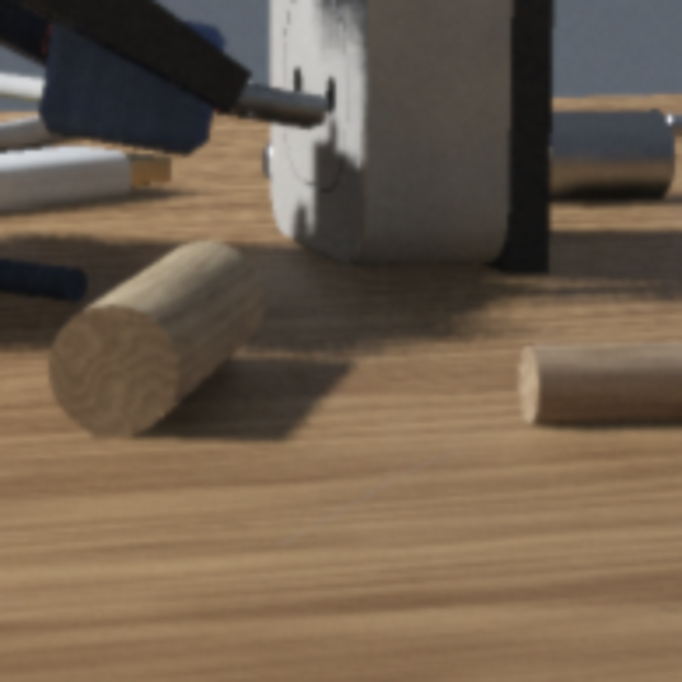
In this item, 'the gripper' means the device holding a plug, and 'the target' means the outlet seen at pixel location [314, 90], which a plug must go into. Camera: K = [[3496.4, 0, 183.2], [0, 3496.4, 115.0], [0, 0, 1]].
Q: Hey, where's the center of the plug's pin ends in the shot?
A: (322,114)
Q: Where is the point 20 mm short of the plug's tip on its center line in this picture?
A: (184,90)
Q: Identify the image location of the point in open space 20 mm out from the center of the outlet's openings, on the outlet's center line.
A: (182,91)
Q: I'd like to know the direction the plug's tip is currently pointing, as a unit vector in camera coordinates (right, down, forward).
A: [0.99, 0.17, 0.03]
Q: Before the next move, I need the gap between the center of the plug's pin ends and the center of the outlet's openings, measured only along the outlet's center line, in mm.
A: 4.1
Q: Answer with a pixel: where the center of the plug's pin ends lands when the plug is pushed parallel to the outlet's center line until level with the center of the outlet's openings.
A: (349,113)
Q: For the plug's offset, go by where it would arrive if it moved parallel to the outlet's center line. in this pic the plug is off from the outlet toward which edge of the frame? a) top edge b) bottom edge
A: b
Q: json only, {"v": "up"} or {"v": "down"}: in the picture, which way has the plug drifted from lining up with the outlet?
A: {"v": "down"}
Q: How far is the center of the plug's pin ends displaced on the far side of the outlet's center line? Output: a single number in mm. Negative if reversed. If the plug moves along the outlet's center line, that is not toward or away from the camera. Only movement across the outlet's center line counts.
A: -19.4
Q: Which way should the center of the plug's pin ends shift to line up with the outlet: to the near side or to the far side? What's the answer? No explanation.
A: far side
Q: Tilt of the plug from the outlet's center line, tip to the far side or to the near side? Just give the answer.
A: near side
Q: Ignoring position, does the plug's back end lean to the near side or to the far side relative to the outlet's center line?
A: far side
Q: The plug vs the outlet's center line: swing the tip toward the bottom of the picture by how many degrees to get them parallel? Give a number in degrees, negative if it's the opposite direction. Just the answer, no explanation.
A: -10.5
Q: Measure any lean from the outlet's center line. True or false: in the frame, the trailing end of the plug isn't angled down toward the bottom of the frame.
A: True
